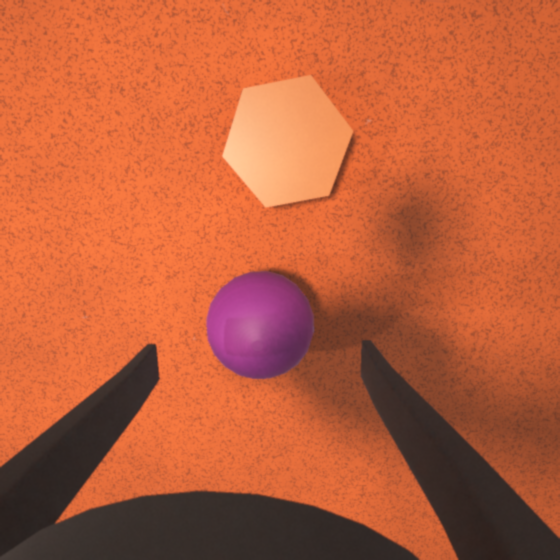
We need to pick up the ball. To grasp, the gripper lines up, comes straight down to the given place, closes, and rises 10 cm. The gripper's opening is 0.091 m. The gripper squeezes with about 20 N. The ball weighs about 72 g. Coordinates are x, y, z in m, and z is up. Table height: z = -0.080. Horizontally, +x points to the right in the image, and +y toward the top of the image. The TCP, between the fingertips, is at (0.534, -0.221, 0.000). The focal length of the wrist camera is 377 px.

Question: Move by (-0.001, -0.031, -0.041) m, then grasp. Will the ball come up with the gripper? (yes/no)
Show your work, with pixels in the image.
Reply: Open fingertips: (183, 379) and (341, 377)
Their height above the table: 0.039 m
Way in: clear.
The fingers overlap it by 0.014 m from their tips.
They meet a corner or a slope.
That's too steep for friction to hold.
Answer: no

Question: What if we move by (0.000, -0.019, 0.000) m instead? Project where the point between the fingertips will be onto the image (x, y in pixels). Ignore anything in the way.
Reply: (260, 397)

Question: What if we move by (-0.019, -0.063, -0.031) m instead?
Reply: (230, 440)

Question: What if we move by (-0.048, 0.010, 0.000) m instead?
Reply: (151, 338)

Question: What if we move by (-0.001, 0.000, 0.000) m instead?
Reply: (256, 360)
